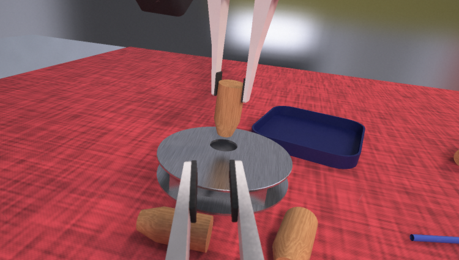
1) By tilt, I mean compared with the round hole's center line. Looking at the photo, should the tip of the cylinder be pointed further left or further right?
It should be pointed further right.

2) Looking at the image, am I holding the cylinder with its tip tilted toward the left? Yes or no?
Yes
